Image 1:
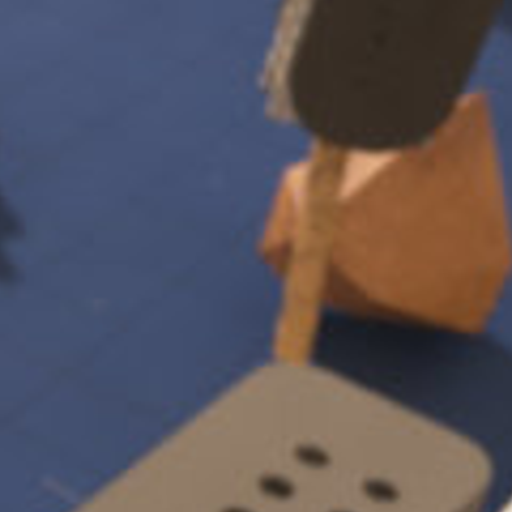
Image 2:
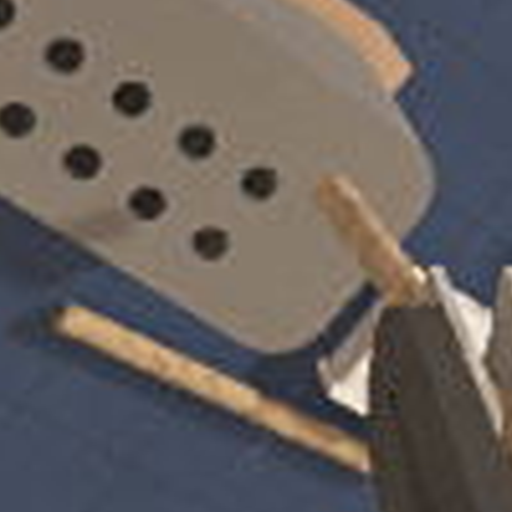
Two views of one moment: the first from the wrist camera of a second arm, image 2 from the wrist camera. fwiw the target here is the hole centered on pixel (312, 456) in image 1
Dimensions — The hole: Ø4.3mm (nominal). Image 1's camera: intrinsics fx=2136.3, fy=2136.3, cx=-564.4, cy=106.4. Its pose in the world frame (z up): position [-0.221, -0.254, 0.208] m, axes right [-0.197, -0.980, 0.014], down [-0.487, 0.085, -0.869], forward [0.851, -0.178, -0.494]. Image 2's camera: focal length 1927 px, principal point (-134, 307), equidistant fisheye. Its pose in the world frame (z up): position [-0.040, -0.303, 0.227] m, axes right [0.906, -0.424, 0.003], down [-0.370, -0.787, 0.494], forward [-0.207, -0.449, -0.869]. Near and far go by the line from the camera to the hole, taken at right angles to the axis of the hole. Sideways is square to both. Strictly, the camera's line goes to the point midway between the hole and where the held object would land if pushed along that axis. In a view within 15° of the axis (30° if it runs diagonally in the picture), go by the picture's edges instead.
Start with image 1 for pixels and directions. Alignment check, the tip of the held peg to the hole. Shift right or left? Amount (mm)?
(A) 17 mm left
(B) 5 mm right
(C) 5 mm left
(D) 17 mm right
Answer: B
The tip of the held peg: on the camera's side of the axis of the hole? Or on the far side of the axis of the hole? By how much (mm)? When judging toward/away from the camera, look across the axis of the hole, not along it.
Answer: Far side, 4 mm
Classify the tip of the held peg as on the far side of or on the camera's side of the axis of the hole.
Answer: Far side
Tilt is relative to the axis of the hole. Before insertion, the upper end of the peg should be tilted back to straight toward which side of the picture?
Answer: Right
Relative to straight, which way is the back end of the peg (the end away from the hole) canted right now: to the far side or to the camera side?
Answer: Far side
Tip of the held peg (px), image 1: (291, 356)
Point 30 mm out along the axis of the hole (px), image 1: (368, 252)
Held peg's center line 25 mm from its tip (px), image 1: (327, 172)
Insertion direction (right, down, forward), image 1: [-0.01, 0.87, 0.49]
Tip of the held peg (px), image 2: (332, 193)
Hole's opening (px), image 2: (259, 183)
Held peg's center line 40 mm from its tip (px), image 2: (478, 390)
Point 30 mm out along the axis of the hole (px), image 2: (316, 323)
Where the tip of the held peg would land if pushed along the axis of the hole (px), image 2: (311, 150)
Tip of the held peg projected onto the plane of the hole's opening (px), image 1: (273, 424)
